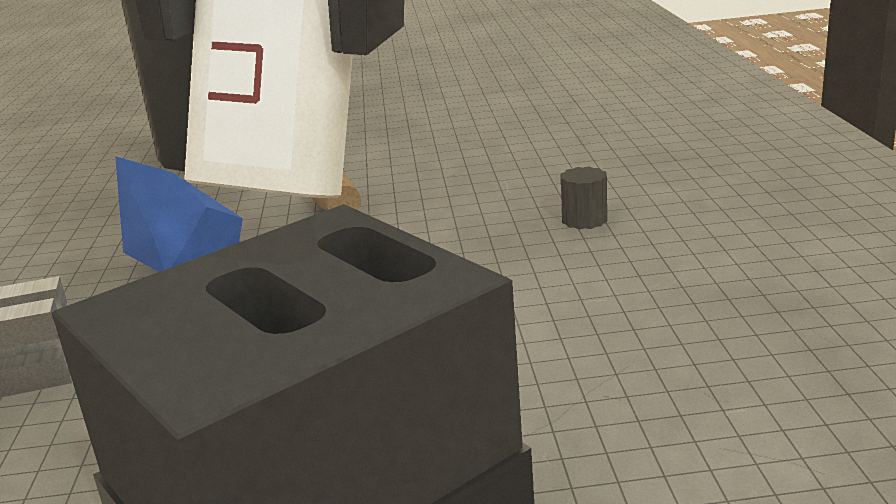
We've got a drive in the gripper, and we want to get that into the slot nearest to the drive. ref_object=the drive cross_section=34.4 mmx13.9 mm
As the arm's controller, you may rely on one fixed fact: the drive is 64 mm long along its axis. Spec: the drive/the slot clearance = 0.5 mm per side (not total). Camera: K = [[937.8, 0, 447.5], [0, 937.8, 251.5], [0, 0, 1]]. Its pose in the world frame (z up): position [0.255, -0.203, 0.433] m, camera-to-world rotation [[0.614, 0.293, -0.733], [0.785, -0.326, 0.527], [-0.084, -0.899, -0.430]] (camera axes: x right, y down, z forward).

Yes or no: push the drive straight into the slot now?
No. Swing the drive's tail end 14° left and 16° to the near side, pivoting on its tip. Turn it 31° clockwise, as seen from its tail end. Move the drive 0.4 cm left and 0.5 cm to the near side. Then push it straight in.
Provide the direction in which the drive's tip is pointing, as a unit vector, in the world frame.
[0.15, -0.34, -0.93]
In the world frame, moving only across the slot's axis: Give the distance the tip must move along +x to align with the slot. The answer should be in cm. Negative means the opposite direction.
0.3
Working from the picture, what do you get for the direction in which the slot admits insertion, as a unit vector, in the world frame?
[0.00, 0.00, -1.00]
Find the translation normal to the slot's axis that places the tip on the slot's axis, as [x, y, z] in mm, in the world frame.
[2.9, -5.5, 0.0]
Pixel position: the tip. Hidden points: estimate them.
(262, 189)
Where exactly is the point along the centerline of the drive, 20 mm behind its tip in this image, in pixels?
(269, 93)
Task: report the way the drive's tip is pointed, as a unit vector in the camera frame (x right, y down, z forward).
[-0.10, 0.99, 0.11]
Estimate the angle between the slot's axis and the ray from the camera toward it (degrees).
63°
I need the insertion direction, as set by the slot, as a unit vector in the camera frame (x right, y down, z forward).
[0.08, 0.90, 0.43]
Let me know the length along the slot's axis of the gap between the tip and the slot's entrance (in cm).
2.3 cm
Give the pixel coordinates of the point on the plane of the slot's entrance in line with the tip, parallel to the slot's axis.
(279, 285)
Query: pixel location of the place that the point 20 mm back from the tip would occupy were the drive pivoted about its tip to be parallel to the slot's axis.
(245, 97)
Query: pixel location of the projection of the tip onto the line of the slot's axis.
(245, 200)
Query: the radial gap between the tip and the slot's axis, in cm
0.6 cm
